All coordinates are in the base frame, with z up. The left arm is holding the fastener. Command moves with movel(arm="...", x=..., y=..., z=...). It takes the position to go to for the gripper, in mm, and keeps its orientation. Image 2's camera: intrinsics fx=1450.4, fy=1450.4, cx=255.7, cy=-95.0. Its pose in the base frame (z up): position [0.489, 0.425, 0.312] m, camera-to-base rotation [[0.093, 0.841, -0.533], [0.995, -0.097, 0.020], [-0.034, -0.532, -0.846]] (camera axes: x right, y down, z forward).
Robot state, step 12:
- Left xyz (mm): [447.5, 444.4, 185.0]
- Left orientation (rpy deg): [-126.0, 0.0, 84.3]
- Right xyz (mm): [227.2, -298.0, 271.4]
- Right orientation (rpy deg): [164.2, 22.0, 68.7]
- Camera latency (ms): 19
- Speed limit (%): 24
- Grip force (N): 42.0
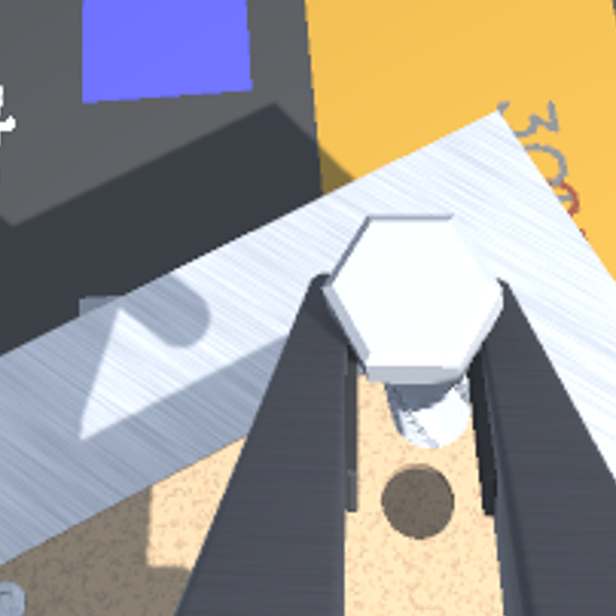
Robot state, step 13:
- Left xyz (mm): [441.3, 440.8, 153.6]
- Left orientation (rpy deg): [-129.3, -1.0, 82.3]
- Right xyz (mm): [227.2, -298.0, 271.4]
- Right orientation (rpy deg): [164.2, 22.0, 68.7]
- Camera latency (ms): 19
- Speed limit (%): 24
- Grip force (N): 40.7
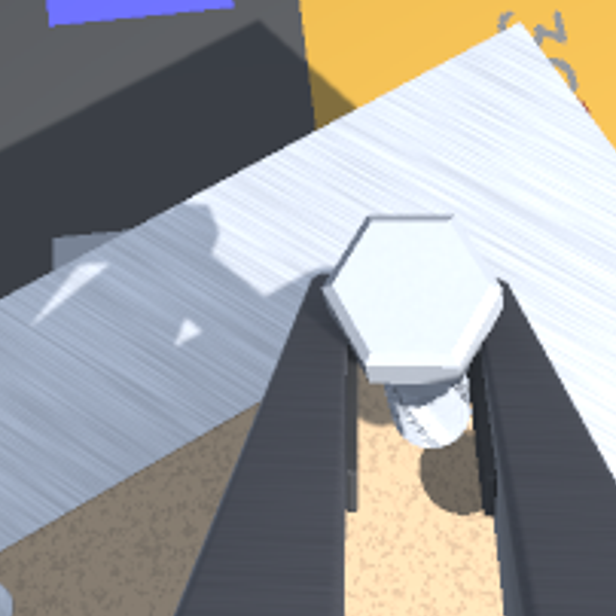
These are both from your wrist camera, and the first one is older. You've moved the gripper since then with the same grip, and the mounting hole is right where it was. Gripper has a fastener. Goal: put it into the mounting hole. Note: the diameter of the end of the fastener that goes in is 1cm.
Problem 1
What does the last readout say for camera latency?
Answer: 19 ms

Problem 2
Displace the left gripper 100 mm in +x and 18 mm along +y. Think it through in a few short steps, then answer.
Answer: Now at [441.3, 440.8, 153.6]
Move by [100.0, 18.0, 0.0]
x: 441.3 + 100.0 = 541.3
y: 440.8 + 18.0 = 458.8
z: 153.6 + 0.0 = 153.6
Answer: movel(arm="left", x=541.3, y=458.8, z=153.6)
